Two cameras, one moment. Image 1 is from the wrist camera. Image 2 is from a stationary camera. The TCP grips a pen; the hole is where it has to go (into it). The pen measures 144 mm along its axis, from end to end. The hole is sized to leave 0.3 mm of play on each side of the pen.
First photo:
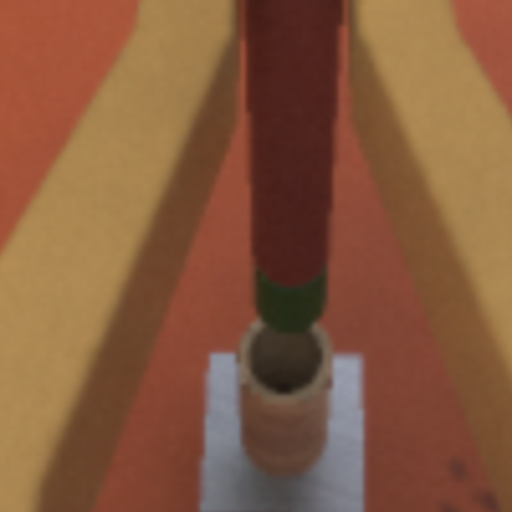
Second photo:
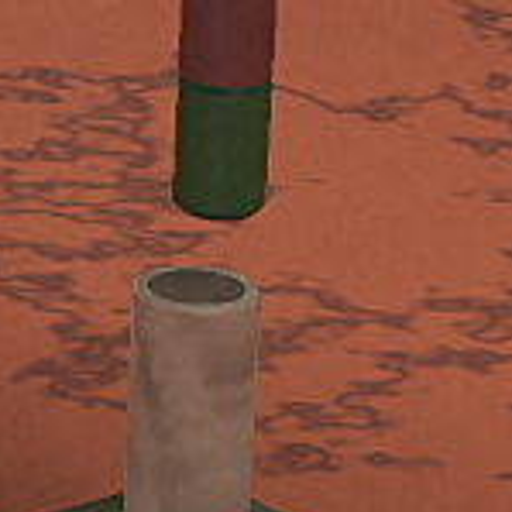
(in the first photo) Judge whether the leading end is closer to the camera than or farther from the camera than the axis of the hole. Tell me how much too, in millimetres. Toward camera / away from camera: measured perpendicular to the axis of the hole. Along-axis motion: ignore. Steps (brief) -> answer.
The first photo: leading end at [290, 302], hole at [285, 356]
The second photo: leading end at [218, 209], hole at [197, 287]
Let g be the gap along the axis, d the offset away from the first photo's camera, and s the offset to the right in the first photo
s ≈ 0.5 mm
In the first photo it looks 6.7 mm out along the axis: 0.39 g + 0.92 d = 6.7
In the second photo it looks 8.0 mm out along the axis: 0.94 g - 0.26 d - 0.23 s = 8.0
Solving: g = 9.5 mm, d = 3.2 mm
Final answer: 3.2 mm farther
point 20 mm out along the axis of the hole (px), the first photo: [286, 289]
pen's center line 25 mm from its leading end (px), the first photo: [291, 207]
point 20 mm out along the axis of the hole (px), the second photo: [205, 100]
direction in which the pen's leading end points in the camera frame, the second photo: [-0.08, 0.89, 0.45]
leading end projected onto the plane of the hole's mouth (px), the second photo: [214, 297]
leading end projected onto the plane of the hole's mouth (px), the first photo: [289, 333]
